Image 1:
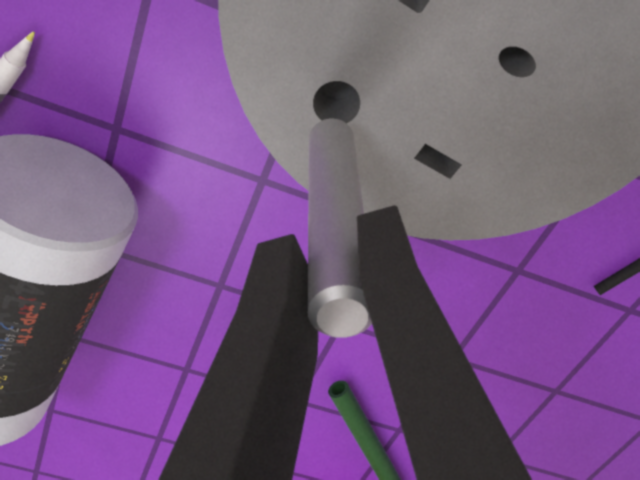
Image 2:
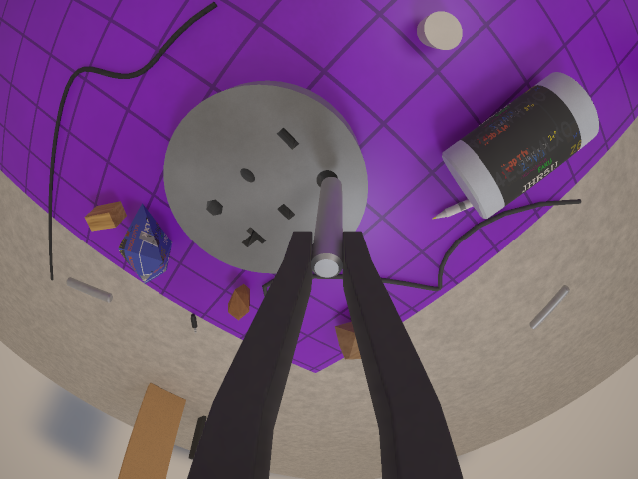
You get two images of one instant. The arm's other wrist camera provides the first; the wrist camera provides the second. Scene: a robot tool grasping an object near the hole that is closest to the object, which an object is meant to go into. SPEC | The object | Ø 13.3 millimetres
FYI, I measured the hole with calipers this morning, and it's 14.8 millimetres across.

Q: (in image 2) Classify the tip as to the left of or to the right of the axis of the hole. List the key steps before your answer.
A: Tip at [331, 184], hole at [327, 179]
Gap along the axis ≈ 15.4 mm
Pushed straight in, it lands at [331, 175]
Its miss has a component of 4.1 px to the right
Scale that way ≈ 1.47 px/mm
Offset = 4.1 / 1.47 = 2.8 mm
Answer: right

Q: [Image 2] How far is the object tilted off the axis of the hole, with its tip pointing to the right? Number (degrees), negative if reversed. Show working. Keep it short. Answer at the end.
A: Tip at [331, 184]
50 mm back along its center line: [329, 228]
If it were straight, that would be at [332, 228]
The difference has a component of 3.9 px to the left
At about 2.05 px/mm, that's 3.9 / 2.05 = 1.9 mm
Its tail end leans asin(1.9 / 50) = 2° that way, so its tip points to the right
Answer: 2

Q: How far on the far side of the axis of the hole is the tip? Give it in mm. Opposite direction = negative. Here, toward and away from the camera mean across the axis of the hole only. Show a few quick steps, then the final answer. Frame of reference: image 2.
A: Image 2: tip at [331, 184], hole at [327, 179]
Image 1: tip at [331, 137], hole at [336, 103]
Let g be the gap along the axis, d the offset away from image 2's camera, and s the offset to the right in image 2
s ≈ 2.8 mm
In image 2 it looks 3.3 mm out along the axis: 0.4 g + 0.91 d - 0.02 s = 3.3
In image 1 it looks 9.7 mm out along the axis: 0.39 g - 0.87 d + 0.31 s = 9.7
Solving: g = 15.6 mm, d = -3.2 mm
Answer: -3.2
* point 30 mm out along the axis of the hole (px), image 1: [336, 147]
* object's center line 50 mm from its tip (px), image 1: [337, 231]
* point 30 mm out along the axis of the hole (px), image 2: [327, 200]
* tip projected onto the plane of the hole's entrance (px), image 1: [331, 115]

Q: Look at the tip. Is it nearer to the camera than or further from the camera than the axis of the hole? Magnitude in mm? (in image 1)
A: further, 3.9 mm

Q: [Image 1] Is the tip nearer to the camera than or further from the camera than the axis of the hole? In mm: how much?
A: further, 3.9 mm
